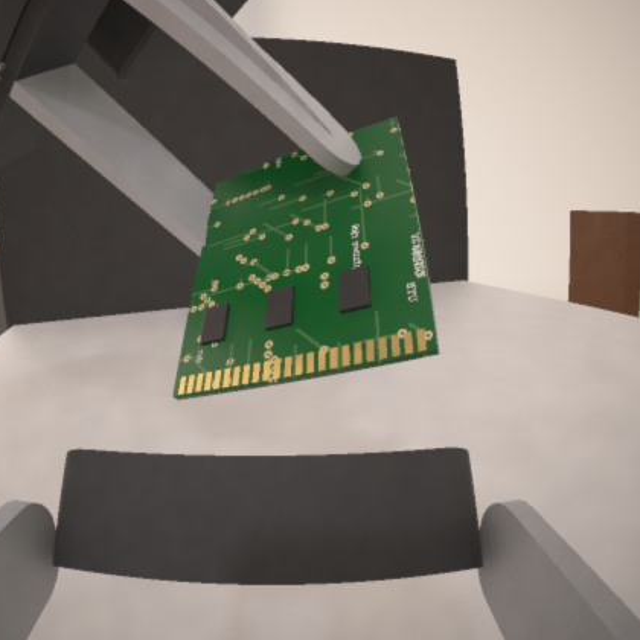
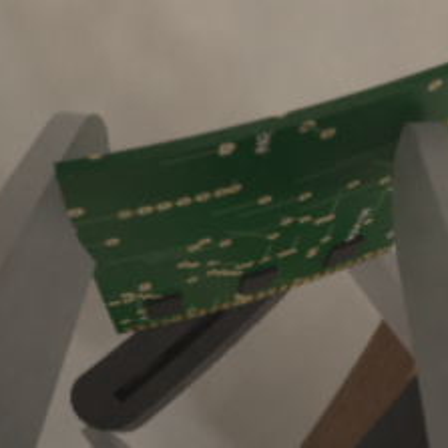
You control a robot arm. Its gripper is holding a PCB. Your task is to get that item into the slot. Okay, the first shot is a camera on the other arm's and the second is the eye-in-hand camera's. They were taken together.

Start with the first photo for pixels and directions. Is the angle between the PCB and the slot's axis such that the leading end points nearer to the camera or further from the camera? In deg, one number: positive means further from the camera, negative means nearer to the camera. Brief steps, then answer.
Leading end at (290, 380)
50 mm back along its center line: (300, 176)
If it were straight, that would be at (285, 174)
The difference has a component of 1.2 px further from the camera
At about 3.35 px/mm, that's 1.2 / 3.35 = 0.4 mm
Its tail end leans asin(0.4 / 50) = 0° that way
Answer: 0

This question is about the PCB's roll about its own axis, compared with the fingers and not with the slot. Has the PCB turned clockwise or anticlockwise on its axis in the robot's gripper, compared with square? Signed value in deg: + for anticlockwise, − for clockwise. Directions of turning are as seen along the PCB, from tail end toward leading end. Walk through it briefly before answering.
Across its leading end, its midline runs from (176, 398) to (435, 353)
Square in the fingers, that would run from (213, 415) to (406, 324)
So it's rolled about 23° anticlockwise
Answer: +23

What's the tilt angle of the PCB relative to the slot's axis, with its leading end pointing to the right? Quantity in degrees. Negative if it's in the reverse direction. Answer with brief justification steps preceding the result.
Leading end at (290, 380)
50 mm back along its center line: (300, 176)
If it were straight, that would be at (285, 174)
The difference has a component of 15.5 px to the right
At about 4.44 px/mm, that's 15.5 / 4.44 = 3.5 mm
Its tail end leans asin(3.5 / 50) = 4° that way, so its leading end points to the left
Answer: -4

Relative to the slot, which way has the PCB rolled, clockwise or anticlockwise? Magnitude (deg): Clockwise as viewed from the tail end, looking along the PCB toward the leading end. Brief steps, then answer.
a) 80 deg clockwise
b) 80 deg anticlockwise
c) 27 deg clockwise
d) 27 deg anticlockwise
Across its leading end, its midline runs from (176, 398) to (435, 353)
Matched to the slot, that would run from (148, 371) to (433, 385)
So it's rolled about 27° clockwise
Answer: c

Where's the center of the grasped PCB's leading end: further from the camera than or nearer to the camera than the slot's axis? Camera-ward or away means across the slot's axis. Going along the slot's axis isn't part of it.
Nearer

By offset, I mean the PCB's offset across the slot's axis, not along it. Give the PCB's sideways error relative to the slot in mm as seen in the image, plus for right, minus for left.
+5.7 mm

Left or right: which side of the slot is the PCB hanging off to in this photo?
right
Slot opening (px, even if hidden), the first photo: (254, 463)
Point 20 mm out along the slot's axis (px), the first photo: (256, 353)
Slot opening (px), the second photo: (214, 315)
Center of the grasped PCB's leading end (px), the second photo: (258, 294)
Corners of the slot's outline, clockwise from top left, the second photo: (111, 394), (296, 226), (306, 233), (121, 403)
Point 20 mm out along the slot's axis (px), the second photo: (214, 291)
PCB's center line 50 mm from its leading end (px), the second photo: (305, 157)
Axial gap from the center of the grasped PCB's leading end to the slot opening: 12.6 mm
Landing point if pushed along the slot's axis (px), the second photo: (254, 309)
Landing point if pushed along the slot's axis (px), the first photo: (291, 456)

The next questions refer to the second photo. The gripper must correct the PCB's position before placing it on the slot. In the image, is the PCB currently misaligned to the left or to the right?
To the right

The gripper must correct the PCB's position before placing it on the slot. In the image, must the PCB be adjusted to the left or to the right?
To the left

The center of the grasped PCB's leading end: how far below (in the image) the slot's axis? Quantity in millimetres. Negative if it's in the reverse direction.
-1.5

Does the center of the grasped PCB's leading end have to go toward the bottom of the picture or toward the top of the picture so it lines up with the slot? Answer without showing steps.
Down
